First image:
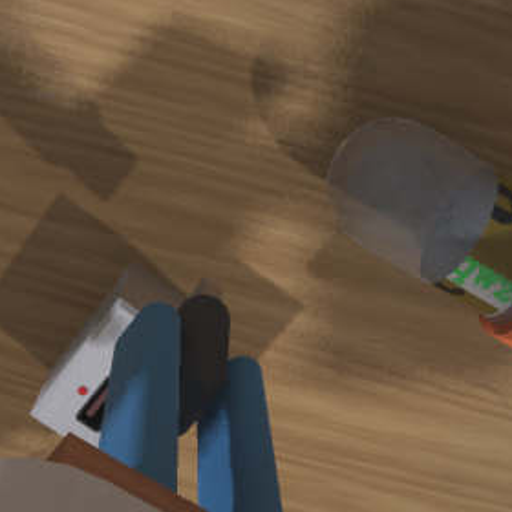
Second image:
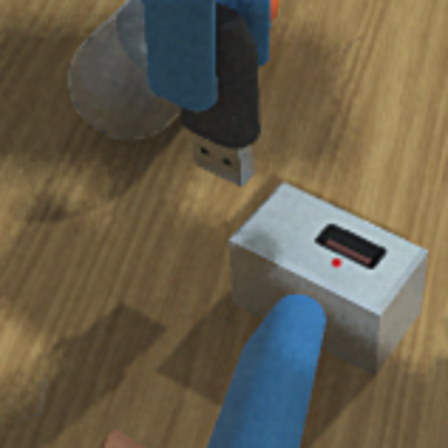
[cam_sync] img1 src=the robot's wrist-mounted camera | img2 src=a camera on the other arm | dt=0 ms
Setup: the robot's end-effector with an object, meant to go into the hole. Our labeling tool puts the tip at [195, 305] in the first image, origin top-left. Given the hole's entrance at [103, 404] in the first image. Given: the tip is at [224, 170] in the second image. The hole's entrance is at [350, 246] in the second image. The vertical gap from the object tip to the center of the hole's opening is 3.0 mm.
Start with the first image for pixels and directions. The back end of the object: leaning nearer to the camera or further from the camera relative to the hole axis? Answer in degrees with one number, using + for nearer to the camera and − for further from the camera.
0
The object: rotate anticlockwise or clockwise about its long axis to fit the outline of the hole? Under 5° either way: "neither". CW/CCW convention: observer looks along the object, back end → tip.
neither
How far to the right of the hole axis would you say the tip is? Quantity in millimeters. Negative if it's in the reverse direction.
12.9
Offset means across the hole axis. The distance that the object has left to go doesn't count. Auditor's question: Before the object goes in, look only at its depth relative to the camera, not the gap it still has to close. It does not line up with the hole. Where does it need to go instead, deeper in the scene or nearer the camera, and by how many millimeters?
Deeper in the scene, 28.3 mm
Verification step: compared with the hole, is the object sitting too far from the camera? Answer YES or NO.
NO
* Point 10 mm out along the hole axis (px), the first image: [95, 429]
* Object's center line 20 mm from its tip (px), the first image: [188, 352]
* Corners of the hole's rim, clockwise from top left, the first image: [110, 377], [130, 390], [97, 430], [77, 417]
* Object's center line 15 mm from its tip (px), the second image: [219, 115]
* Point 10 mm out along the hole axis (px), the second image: [352, 212]
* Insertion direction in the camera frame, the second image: [-0.08, 0.66, 0.74]
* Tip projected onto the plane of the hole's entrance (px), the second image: [224, 180]
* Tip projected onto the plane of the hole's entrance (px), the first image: [196, 299]
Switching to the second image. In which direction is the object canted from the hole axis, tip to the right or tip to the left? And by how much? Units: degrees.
0°
